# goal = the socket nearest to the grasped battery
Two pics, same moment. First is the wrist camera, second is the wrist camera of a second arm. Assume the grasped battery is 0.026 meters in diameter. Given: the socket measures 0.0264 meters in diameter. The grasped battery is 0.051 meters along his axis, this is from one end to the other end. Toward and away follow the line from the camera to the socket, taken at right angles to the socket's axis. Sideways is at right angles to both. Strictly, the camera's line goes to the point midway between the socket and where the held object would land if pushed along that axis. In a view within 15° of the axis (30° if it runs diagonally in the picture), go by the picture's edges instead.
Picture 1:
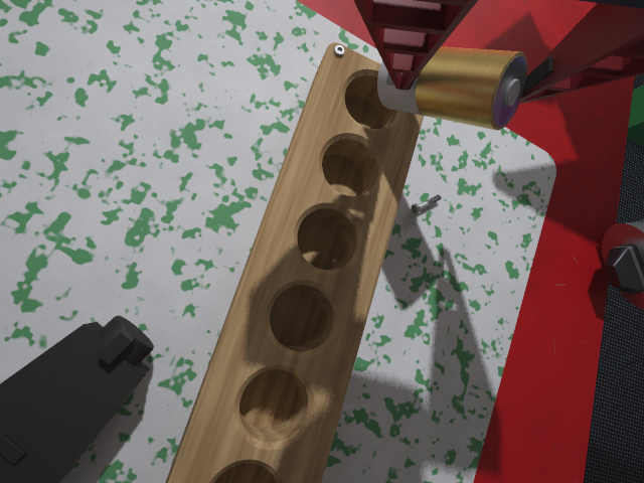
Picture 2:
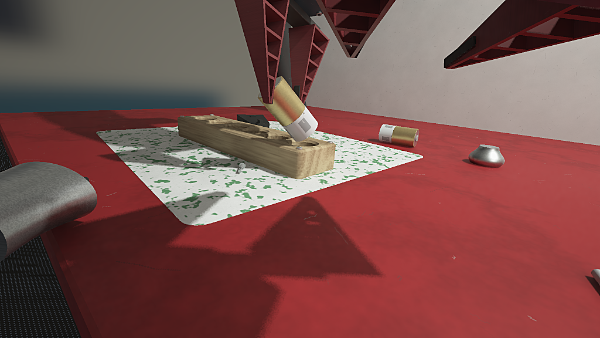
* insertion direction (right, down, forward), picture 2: [-0.06, 0.95, 0.30]

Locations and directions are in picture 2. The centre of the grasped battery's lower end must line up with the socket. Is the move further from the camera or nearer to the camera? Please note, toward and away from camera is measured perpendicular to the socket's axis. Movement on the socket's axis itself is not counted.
further

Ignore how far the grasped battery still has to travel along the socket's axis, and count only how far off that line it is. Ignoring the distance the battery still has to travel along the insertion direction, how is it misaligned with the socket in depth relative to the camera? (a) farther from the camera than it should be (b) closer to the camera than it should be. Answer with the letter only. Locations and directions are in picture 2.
b
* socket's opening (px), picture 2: (302, 142)
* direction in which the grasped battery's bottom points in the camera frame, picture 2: [0.59, 0.64, 0.49]
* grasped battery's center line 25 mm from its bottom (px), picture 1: (447, 84)

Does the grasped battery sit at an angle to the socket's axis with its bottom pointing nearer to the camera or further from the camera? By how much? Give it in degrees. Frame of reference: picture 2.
further, 22°

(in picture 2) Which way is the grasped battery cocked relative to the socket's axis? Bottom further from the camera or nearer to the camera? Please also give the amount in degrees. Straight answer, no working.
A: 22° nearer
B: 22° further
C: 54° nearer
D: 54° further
B
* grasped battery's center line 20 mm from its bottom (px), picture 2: (292, 114)

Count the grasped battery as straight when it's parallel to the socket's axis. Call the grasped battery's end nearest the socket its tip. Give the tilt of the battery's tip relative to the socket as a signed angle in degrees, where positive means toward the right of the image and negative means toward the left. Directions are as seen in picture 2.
+39°

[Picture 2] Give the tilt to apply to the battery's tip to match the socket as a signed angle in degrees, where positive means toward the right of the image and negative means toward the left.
-39°
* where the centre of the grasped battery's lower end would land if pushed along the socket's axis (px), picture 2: (305, 144)
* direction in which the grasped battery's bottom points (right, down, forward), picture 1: [-0.69, -0.38, 0.62]
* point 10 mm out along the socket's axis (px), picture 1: (382, 88)
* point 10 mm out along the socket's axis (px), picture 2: (303, 131)
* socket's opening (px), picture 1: (373, 99)
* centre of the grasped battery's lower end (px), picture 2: (305, 131)
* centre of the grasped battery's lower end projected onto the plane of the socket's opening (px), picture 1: (384, 92)
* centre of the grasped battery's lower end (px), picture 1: (395, 77)
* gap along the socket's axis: 11.9 mm

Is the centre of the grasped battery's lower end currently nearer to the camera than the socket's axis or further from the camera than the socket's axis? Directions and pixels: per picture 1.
further

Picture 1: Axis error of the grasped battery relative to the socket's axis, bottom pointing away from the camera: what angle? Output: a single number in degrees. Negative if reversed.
6
